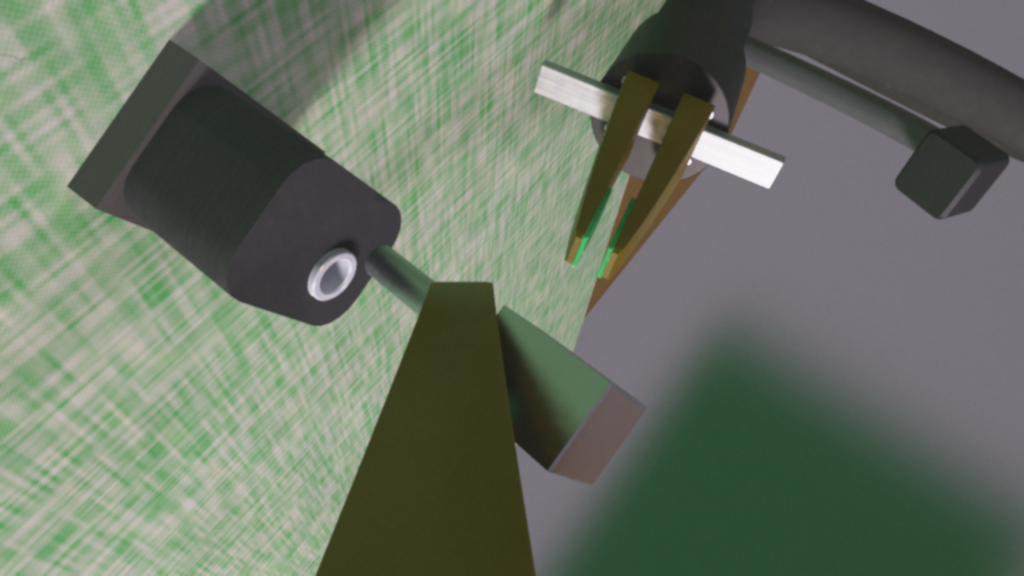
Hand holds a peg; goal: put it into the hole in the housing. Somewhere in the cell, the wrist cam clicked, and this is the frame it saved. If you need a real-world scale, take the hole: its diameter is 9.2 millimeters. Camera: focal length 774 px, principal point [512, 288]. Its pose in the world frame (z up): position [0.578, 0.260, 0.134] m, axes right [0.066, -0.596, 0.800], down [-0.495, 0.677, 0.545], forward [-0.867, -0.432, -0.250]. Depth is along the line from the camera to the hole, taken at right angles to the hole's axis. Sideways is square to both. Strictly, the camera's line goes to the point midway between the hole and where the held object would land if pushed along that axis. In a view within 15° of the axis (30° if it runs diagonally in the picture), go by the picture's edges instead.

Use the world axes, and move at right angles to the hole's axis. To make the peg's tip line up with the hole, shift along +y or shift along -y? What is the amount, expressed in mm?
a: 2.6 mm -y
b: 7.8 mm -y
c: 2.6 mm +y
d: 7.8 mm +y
d

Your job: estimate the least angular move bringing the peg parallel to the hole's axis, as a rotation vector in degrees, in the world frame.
[7, -12, 0]

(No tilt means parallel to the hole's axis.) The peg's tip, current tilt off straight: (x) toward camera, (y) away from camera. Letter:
y

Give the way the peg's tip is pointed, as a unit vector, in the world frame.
[-0.32, -0.18, -0.93]

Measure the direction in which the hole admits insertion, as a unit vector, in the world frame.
[-0.12, -0.06, -0.99]
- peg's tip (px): [379, 260]
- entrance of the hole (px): [335, 276]
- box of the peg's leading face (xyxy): [365, 245, 394, 276]
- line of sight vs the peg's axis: 45 deg
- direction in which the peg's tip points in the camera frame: [-0.66, -0.47, 0.59]
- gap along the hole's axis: 8.5 mm
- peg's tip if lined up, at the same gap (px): [360, 295]
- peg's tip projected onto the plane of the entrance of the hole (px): [354, 242]
